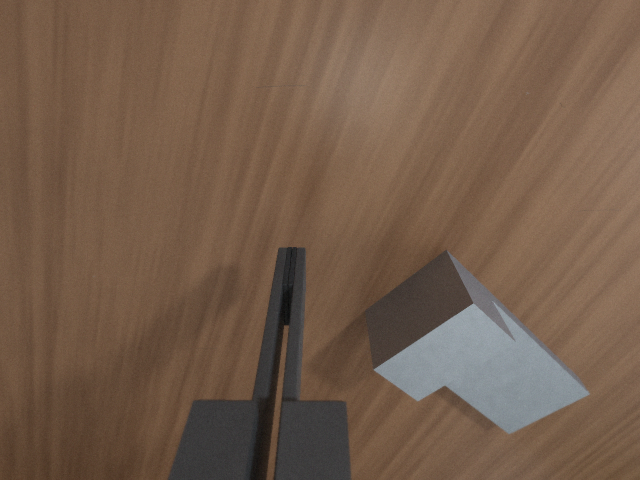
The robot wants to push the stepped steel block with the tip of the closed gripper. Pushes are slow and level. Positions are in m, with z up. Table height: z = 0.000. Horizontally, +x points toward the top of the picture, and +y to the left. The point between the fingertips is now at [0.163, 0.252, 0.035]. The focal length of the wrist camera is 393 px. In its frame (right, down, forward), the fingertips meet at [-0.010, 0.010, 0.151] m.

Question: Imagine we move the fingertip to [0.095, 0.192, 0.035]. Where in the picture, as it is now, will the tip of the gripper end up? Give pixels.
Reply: [423, 384]

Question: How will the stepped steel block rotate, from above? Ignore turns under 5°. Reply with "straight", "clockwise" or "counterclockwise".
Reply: counterclockwise
